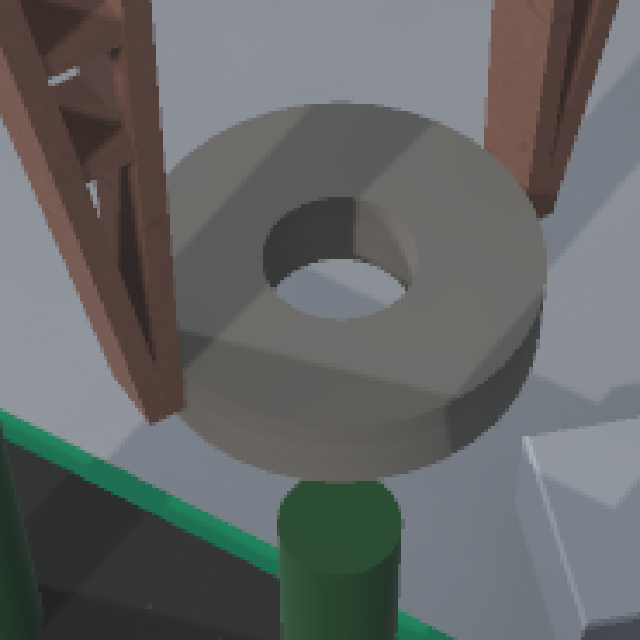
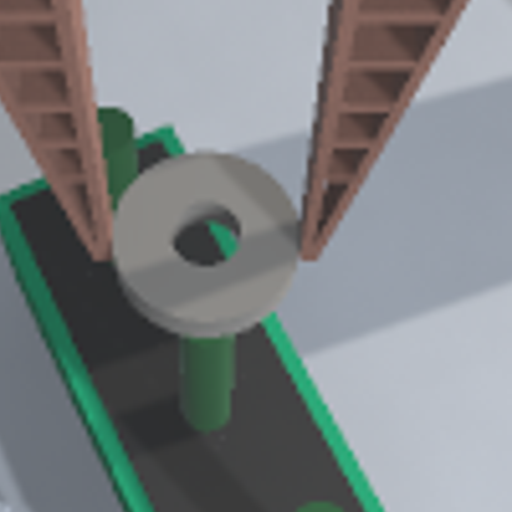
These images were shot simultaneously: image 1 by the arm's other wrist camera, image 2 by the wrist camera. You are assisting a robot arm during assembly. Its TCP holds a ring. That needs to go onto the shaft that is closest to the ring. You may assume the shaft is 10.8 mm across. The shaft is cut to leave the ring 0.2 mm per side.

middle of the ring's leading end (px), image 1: (339, 318)
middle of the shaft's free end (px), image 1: (339, 521)
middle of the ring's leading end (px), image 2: (205, 252)
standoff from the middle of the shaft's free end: 28.4 mm
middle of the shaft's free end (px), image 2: (206, 317)
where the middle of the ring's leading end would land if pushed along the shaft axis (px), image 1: (338, 521)
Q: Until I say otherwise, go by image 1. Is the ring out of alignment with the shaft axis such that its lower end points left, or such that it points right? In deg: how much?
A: 0 degrees
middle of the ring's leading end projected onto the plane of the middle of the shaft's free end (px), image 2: (206, 317)
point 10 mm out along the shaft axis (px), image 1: (340, 456)
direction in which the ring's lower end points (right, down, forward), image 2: [0.00, 0.49, 0.87]
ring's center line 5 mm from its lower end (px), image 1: (340, 276)
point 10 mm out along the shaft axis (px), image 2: (205, 296)
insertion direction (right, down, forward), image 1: [0.00, 0.51, 0.86]
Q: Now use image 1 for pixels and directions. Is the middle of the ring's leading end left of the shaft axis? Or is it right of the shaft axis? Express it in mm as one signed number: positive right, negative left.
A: -0.1
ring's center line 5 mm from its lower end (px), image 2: (205, 239)
